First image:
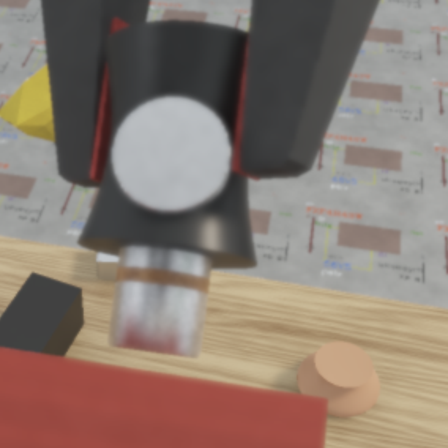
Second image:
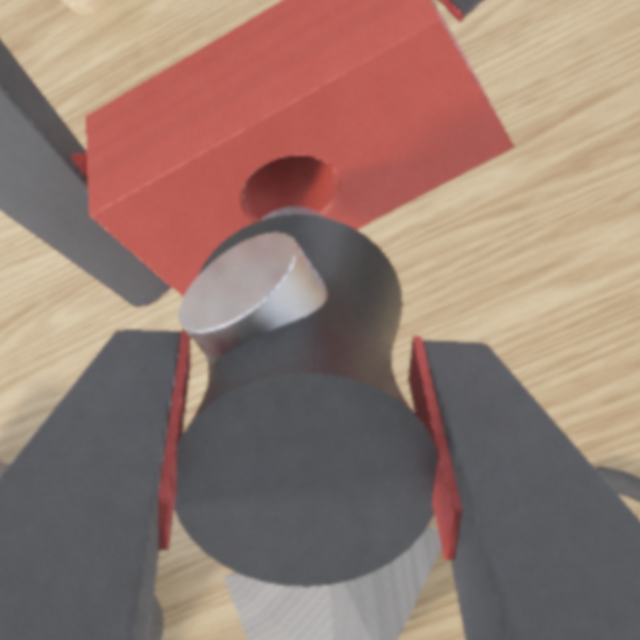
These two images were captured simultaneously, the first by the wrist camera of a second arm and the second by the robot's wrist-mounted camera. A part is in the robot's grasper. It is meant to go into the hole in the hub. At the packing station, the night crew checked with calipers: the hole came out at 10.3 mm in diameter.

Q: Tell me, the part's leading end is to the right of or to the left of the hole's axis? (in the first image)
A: Right
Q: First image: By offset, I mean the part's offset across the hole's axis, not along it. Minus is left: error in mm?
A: 1.6 mm
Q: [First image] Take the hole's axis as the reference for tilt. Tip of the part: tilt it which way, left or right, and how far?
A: 3° to the left
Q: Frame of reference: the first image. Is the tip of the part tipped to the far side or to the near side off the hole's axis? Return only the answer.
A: Far side
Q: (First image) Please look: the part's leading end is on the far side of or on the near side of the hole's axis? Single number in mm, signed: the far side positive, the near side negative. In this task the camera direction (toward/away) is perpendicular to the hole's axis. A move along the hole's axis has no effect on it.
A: 0.8
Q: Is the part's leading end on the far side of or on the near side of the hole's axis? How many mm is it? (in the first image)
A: Far side, 0.8 mm
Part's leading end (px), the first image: [153, 352]
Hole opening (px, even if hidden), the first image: [129, 402]
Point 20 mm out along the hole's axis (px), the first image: [159, 235]
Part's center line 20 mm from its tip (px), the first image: [176, 171]
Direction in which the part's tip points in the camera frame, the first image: [-0.14, 0.99, -0.08]
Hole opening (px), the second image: [290, 193]
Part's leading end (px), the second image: [294, 247]
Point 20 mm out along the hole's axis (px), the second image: [332, 348]
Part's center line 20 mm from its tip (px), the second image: [300, 371]
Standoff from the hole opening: 6.2 mm
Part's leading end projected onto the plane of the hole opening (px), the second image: [283, 204]
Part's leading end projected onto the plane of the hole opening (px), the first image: [143, 407]
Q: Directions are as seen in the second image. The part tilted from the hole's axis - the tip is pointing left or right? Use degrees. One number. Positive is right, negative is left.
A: 6
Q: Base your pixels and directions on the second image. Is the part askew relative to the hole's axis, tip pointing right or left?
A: Right
